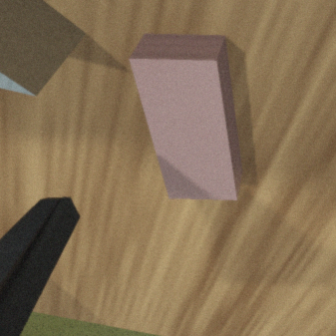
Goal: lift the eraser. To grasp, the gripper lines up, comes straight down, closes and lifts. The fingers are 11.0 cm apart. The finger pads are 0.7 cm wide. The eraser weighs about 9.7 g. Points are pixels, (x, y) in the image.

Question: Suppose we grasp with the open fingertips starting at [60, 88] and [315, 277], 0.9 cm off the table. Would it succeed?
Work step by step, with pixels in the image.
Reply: Way in: clear.
The fingers overlap it by 0.3 cm from their tips.
They only catch its edge, so the first finger pushes it aside.
Answer: No.
